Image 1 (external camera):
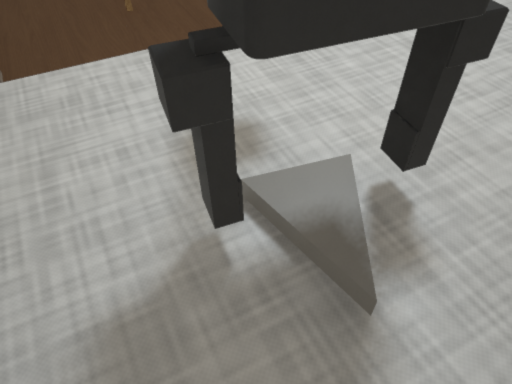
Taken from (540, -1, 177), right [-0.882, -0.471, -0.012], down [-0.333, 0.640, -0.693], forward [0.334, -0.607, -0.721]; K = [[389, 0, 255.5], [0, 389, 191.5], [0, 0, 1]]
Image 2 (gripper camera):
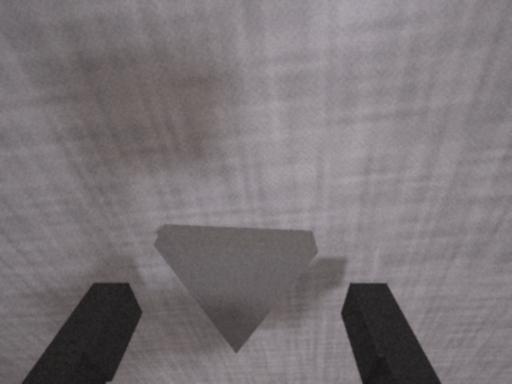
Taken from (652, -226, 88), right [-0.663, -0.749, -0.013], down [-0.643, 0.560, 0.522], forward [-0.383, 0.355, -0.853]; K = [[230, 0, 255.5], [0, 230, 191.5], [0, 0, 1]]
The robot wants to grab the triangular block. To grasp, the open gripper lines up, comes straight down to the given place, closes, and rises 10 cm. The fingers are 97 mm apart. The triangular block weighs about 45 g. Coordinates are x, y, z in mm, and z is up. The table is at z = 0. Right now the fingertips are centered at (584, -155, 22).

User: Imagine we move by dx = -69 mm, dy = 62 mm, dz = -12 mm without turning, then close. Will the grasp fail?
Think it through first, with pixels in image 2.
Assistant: Open fingertips: (178, 360) and (312, 361)
Their height above the table: 10 mm
Way in: clear.
Between the pads: nothing. They close 9 mm to the side of it.
Answer: Yes

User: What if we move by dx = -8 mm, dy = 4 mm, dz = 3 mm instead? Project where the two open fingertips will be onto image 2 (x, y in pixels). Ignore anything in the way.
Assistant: (144, 315) and (348, 316)

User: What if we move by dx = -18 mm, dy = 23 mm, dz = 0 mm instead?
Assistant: (141, 329) and (323, 330)

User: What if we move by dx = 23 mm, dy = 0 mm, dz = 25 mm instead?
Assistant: (44, 335) and (333, 336)

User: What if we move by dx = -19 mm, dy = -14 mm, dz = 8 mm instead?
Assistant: (182, 321) and (400, 322)

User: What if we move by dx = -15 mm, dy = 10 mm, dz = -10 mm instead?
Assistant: (159, 300) and (337, 300)
